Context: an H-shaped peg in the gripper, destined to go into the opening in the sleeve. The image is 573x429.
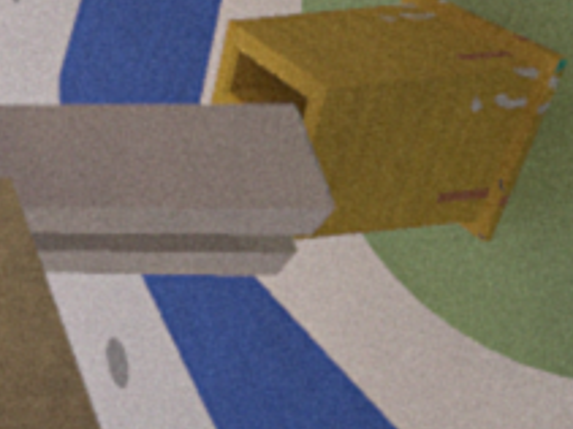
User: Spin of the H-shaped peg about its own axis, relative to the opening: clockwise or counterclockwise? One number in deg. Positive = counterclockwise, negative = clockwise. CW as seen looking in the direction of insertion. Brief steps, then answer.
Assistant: Across its tip, its midline runs from (278, 148) to (309, 237)
Matched to the opening, that would run from (270, 164) to (318, 221)
So it's rolled about 24° clockwise
Final answer: -24

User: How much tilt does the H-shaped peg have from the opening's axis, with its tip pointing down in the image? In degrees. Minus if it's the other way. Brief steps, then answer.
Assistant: Tip at (293, 191)
30 mm back along its center line: (47, 190)
If it were straight, that would be at (57, 215)
The difference has a component of 25.7 px up in the image
At about 8.07 px/mm, that's 25.7 / 8.07 = 3.2 mm
Its tail end leans asin(3.2 / 30) = 6° that way, so its tip points down in the image
Final answer: +6

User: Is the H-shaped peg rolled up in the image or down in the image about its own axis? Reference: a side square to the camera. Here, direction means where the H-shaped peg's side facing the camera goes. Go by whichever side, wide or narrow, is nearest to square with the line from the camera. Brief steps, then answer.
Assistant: Across its tip, its midline runs from (278, 148) to (309, 237)
Square to the camera, that would run from (293, 138) to (293, 244)
So it's rolled about 34° up in the image
Final answer: up

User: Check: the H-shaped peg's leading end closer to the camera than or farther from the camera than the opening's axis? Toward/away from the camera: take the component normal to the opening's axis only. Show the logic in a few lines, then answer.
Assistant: Tip at (293, 191), opening at (255, 127)
Gap along the axis ≈ 4.6 mm
Pushed straight in, it lands at (328, 187)
Its miss has a component of 66.1 px closer to the camera
Scale that way ≈ 4.75 px/mm
Offset = 66.1 / 4.75 = 13.9 mm
Final answer: closer

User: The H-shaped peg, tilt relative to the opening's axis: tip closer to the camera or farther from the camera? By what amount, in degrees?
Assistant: 6° closer

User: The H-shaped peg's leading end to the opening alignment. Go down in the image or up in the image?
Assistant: up

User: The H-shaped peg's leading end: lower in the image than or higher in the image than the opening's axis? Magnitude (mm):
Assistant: 8.9 mm lower
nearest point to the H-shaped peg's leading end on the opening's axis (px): (223, 130)
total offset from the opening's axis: 16.5 mm
